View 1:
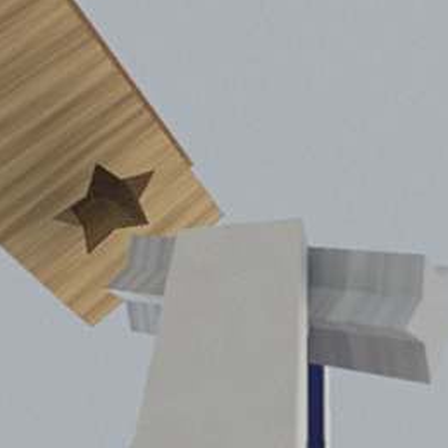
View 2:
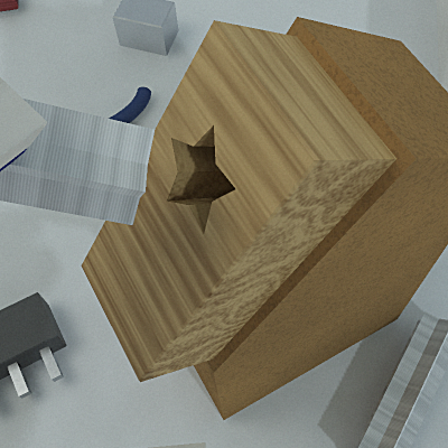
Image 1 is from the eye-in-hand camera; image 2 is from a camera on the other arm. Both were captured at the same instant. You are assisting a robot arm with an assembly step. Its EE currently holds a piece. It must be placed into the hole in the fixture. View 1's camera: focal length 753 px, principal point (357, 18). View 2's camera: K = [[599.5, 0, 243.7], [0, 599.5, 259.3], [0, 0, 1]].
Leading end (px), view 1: (142, 279)
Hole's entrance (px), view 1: (109, 206)
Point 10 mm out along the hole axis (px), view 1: (130, 236)
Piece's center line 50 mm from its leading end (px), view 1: (382, 307)
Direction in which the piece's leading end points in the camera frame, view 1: [-0.82, 0.11, 0.56]
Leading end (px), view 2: (142, 173)
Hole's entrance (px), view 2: (197, 177)
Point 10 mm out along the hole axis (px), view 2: (153, 179)
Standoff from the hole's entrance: 15.8 mm
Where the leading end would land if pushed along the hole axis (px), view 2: (215, 171)
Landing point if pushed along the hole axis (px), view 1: (109, 229)
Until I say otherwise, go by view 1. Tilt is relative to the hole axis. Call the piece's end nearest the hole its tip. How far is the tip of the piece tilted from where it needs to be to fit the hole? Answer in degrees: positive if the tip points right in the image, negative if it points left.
-28.0°
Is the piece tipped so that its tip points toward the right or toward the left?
Its tip points toward the left.
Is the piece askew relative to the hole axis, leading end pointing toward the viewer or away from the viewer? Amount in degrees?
Away, 14.6°
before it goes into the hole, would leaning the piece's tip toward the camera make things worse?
no
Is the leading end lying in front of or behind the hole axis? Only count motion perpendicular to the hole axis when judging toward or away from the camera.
Behind
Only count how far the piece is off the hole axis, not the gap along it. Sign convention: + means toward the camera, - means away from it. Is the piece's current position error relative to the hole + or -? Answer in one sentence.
The error is -.
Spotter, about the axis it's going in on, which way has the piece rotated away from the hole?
Clockwise
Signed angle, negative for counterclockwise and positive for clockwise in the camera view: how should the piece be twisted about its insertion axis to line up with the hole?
-11.2°
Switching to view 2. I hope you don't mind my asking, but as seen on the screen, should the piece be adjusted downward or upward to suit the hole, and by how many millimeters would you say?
Downward, 1.1 mm
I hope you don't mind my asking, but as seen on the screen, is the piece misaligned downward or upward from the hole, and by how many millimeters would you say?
Upward, 1.1 mm
